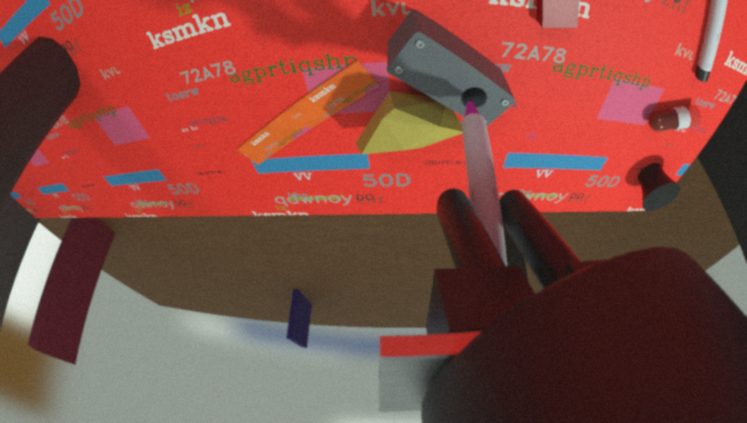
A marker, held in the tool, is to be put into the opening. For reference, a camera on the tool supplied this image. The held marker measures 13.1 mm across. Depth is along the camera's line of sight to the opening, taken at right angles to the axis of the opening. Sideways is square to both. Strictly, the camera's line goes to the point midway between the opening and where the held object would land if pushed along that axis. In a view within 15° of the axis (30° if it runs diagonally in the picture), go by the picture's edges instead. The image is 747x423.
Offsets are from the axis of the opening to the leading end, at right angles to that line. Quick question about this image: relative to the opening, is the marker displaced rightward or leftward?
It's displaced leftward.
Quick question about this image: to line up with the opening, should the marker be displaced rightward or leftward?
It should be displaced rightward.
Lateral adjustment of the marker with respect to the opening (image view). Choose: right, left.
Right
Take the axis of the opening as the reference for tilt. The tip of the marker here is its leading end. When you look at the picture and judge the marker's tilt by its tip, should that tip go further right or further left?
The tip should go further left.
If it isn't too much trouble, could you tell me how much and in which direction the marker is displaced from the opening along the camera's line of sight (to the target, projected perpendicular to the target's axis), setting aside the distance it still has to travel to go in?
3 mm toward the camera
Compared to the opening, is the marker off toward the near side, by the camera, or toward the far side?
Toward the near side, 3 mm.
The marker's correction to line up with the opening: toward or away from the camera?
Away
